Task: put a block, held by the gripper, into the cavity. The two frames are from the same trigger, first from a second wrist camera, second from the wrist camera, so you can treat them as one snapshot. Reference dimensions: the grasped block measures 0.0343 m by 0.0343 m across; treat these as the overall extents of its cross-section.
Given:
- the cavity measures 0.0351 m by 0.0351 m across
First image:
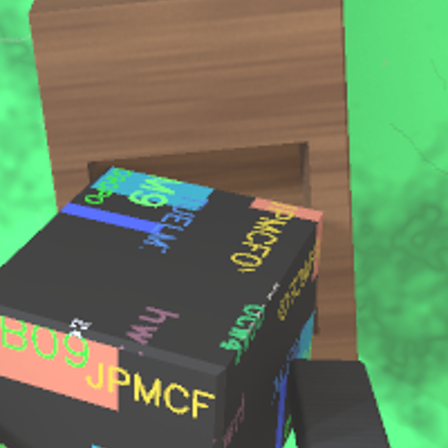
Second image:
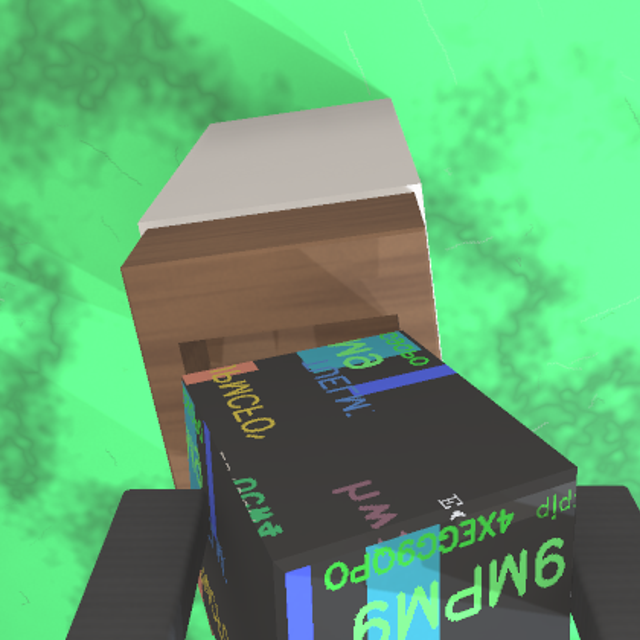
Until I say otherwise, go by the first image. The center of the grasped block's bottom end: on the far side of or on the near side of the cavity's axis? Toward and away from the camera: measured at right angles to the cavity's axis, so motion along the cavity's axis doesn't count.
far side
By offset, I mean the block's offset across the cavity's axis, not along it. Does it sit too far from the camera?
Yes.
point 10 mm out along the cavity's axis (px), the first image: (208, 279)
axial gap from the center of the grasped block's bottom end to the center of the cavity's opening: 9.1 mm
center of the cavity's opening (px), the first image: (206, 250)
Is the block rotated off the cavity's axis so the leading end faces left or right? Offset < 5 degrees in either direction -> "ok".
right
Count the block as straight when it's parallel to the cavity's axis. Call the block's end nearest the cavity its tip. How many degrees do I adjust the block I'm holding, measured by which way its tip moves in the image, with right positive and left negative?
-24°
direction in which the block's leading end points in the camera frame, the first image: [0.41, -0.40, 0.82]
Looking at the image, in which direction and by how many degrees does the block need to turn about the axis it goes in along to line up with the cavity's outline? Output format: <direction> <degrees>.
counterclockwise 8
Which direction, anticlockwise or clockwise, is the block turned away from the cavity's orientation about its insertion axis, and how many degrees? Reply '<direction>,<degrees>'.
clockwise,8
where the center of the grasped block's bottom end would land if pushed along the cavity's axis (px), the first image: (207, 256)
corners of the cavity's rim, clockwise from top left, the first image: (86, 162), (308, 141), (319, 334), (112, 351)
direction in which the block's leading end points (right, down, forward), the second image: [-0.39, -0.19, 0.90]
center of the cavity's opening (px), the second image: (304, 423)
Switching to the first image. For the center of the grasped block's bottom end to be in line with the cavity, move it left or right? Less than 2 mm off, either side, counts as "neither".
neither
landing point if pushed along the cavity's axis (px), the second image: (303, 418)
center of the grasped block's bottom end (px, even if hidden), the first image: (209, 282)
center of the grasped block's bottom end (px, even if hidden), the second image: (300, 453)
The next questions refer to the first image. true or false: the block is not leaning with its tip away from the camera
true
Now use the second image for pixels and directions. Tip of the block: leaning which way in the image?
Left
